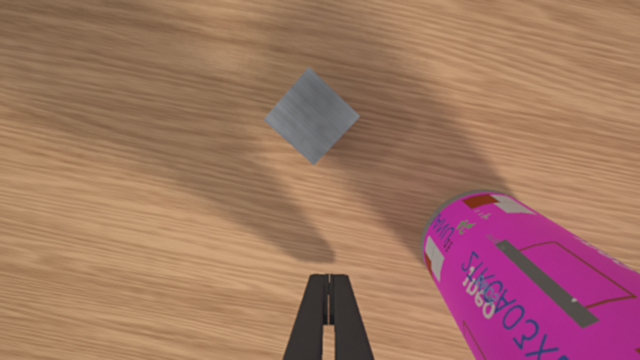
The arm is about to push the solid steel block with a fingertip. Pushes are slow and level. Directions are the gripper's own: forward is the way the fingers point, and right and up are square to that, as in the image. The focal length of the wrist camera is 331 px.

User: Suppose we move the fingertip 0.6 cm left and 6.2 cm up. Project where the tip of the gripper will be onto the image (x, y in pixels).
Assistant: (314, 149)

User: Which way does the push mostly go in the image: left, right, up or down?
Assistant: up

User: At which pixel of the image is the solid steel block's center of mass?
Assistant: (312, 116)

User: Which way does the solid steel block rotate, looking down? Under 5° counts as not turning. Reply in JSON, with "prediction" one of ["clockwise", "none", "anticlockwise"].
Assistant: {"prediction": "none"}

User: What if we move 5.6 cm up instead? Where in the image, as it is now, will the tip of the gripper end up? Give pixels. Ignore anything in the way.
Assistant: (329, 162)

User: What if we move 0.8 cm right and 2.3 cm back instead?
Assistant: (347, 309)
